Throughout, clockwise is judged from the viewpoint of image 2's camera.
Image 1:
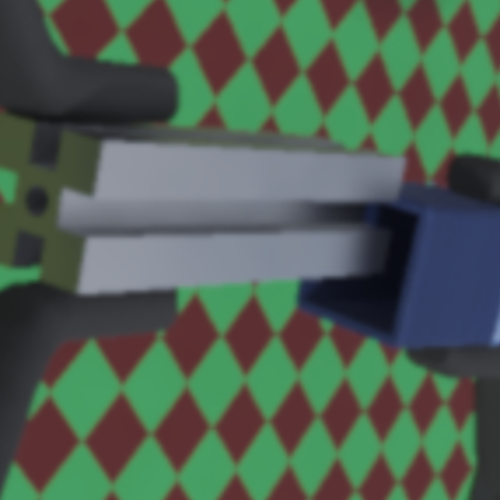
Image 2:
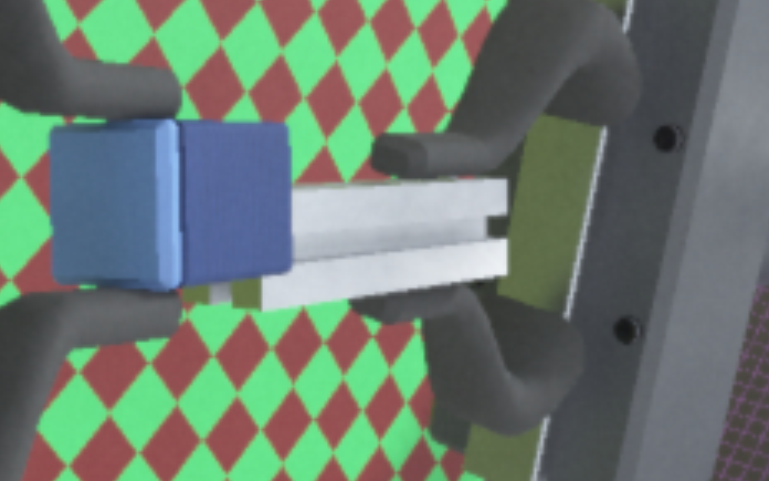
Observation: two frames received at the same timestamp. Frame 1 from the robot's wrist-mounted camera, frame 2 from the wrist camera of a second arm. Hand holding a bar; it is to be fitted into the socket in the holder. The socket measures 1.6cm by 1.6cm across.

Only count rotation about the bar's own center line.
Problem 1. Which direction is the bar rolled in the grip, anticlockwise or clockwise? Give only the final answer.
anticlockwise
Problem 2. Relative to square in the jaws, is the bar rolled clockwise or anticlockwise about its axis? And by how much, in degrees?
anticlockwise, 13 degrees
